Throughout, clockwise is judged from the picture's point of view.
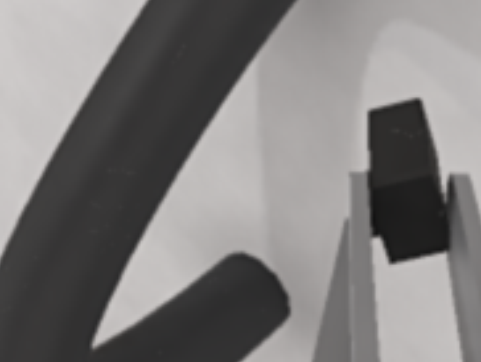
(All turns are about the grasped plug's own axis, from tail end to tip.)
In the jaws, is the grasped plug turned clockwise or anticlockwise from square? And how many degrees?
18° anticlockwise

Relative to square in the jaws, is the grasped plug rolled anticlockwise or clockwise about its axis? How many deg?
18° anticlockwise
